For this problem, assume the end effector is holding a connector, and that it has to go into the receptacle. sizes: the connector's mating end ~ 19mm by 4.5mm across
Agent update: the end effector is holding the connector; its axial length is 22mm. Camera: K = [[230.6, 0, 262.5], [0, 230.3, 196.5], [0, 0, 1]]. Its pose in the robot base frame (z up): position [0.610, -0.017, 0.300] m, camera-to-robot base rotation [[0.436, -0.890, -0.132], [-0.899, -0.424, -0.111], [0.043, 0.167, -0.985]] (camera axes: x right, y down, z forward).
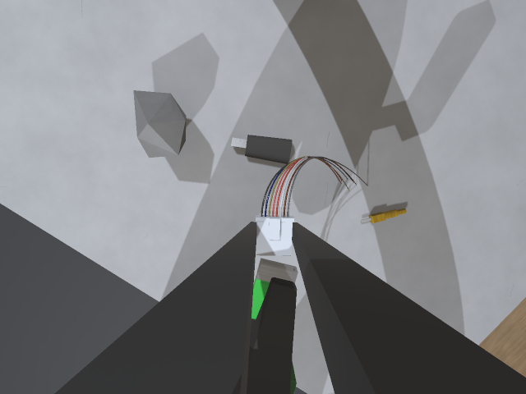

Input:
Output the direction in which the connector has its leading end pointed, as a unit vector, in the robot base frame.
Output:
[-0.91, -0.42, -0.03]
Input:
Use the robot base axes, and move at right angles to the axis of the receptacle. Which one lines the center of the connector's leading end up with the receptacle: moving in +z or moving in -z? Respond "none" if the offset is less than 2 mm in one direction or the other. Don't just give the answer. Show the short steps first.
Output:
Move right ≈ 4.7 mm, along [0.19, -0.96, 0.21]
Move away from the camera ≈ 6.2 mm, along [0.07, -0.21, -0.98]
z: 4.7 × 0.21 + 6.2 × -0.98 = -5.1 mm
So: -z
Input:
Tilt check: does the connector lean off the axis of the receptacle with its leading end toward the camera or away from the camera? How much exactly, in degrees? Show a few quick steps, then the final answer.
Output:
Leading end at (273, 254)
20 mm back along its center line: (274, 219)
If it were straight, that would be at (283, 220)
The difference has a component of 0.5 px toward the camera
At about 0.47 px/mm, that's 0.5 / 0.47 = 1.1 mm
Its tail end leans asin(1.1 / 20) = 3° that way, so its leading end points away from the camera
So: Away, 3°
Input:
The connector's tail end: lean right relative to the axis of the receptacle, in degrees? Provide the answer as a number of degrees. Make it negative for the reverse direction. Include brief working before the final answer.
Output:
Leading end at (273, 254)
20 mm back along its center line: (274, 219)
If it were straight, that would be at (283, 220)
The difference has a component of 8.4 px left
At about 1.86 px/mm, that's 8.4 / 1.86 = 4.5 mm
Its tail end leans asin(4.5 / 20) = 13° that way, so its leading end points right
So: -13
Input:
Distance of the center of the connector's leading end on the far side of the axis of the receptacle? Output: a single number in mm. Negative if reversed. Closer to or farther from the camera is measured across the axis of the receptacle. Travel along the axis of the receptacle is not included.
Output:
-6.2
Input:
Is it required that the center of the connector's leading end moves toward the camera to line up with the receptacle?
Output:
No
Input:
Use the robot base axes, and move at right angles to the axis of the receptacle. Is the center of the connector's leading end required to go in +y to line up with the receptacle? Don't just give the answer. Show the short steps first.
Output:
Move right ≈ 4.7 mm, along [0.19, -0.96, 0.21]
Move away from the camera ≈ 6.2 mm, along [0.07, -0.21, -0.98]
y: 4.7 × -0.96 + 6.2 × -0.21 = -5.8 mm
So: No
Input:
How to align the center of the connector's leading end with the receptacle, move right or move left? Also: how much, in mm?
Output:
Right, 4.7 mm
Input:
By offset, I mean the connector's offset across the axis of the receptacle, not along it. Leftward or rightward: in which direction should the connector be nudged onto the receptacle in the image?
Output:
Rightward
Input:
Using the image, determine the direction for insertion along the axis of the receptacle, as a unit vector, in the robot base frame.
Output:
[-0.98, -0.20, -0.03]
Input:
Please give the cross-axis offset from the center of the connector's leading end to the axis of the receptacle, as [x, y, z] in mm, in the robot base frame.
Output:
[1.3, -5.8, -5.0]
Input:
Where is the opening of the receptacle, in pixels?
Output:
(279, 265)
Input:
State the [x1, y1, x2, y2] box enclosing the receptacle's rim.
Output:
[263, 259, 295, 271]
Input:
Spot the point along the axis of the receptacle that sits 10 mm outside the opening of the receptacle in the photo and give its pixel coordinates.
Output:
(283, 249)
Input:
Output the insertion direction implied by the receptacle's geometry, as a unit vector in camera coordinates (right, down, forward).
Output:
[-0.25, 0.95, 0.18]
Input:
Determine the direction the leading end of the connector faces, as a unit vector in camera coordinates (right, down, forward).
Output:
[-0.02, 0.98, 0.20]
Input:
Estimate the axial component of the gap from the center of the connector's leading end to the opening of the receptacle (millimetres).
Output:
8.1 mm
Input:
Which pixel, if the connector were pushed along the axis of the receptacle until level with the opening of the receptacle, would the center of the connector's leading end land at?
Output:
(269, 267)
